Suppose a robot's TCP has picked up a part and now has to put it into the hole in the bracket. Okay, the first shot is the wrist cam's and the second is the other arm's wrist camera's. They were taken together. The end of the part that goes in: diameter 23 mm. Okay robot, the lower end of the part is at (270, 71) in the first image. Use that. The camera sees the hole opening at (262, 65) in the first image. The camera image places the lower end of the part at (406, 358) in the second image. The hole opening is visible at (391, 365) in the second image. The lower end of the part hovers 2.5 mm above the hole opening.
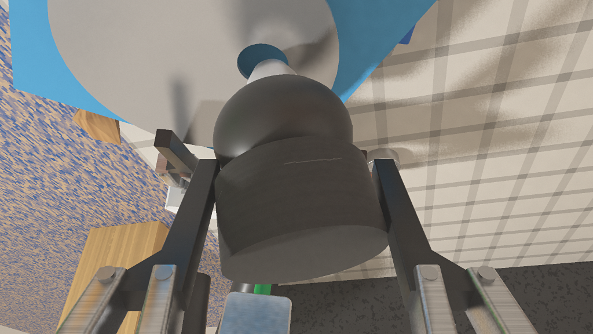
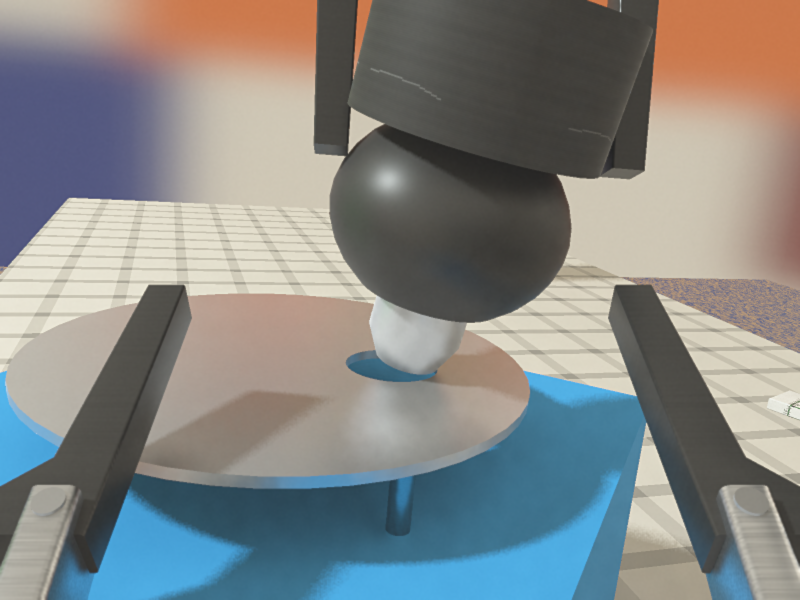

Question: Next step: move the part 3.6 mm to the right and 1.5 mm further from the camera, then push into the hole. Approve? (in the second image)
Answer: Not yet. That move goes the wrong way. Tilt the part's rear end 11° to the left and 5° further from the camera, pivoting on its leading end. Shift the part 3.6 mm to the left and 1.5 mm further from the camera. Then push it straight in.
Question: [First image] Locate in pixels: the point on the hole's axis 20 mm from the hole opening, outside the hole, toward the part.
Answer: (260, 96)
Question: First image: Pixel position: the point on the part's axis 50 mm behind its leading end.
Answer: (289, 166)
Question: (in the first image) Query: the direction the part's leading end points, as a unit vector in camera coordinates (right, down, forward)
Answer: [-0.18, -0.85, 0.49]
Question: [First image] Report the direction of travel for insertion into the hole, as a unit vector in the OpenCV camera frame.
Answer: [0.00, -0.81, 0.58]
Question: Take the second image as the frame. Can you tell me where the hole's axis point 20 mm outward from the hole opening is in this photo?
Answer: (398, 287)
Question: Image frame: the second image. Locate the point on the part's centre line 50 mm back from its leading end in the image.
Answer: (465, 164)
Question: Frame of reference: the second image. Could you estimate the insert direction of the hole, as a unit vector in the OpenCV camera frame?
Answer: [-0.08, 0.96, 0.25]
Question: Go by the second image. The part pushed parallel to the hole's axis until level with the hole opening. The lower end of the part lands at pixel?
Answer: (405, 368)
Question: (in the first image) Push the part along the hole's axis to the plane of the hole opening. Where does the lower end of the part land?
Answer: (270, 68)
